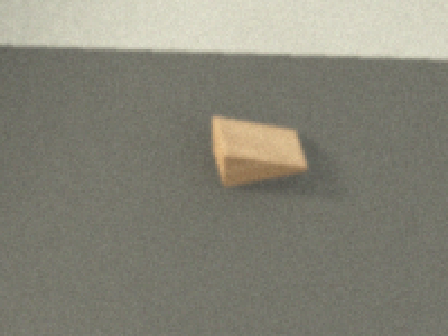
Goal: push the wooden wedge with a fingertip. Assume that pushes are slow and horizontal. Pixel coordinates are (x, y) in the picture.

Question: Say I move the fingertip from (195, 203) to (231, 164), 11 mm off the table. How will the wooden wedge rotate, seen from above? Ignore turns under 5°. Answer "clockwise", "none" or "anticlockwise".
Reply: none
